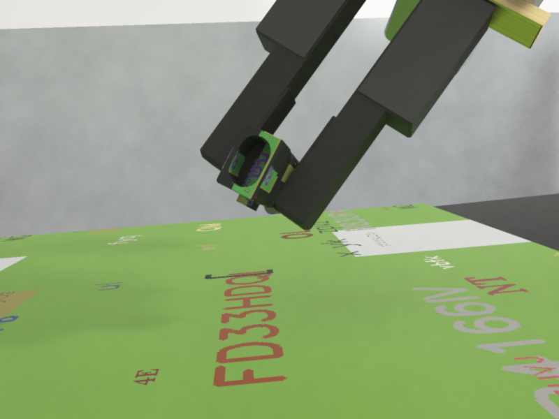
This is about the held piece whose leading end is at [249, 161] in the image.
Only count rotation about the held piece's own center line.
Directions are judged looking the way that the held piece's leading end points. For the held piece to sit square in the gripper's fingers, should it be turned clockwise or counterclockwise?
Counterclockwise
